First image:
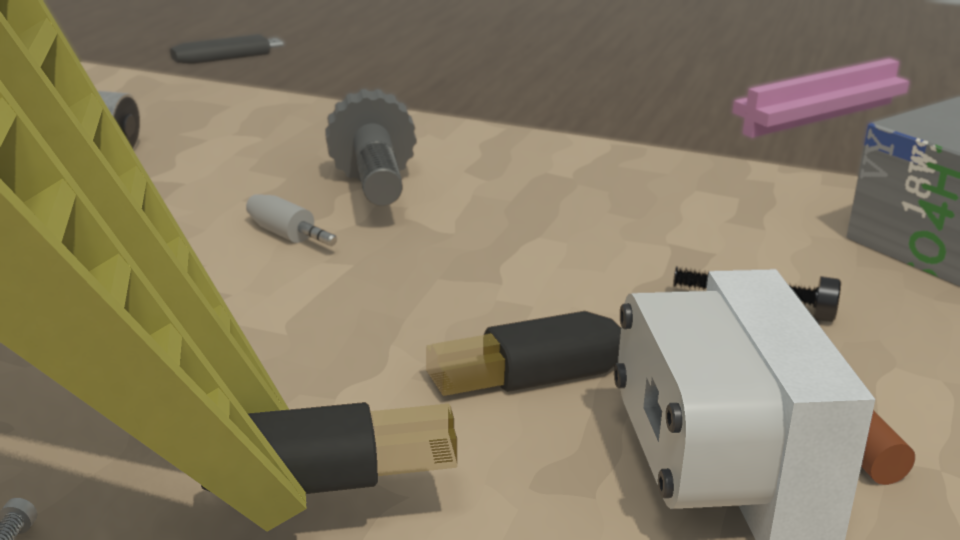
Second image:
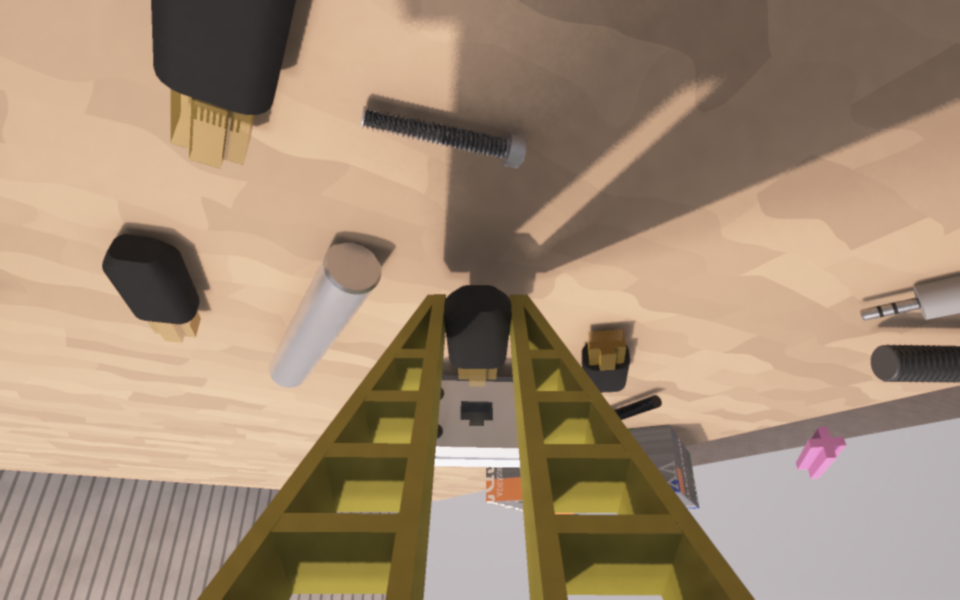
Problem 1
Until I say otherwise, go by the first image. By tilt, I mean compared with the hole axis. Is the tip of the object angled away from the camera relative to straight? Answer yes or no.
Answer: yes
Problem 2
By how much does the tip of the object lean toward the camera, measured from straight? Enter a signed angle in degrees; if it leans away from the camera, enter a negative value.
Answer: -2°
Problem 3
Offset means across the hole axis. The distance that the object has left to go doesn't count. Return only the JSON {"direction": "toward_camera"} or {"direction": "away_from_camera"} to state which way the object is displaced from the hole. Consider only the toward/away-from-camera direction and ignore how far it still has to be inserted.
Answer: {"direction": "toward_camera"}
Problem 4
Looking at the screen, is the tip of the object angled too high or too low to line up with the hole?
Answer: Too high
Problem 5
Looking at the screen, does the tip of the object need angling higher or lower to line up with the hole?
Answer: Lower
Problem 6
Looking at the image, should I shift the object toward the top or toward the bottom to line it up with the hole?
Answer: Shift it toward the top of the image.
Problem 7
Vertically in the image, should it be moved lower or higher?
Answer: Higher
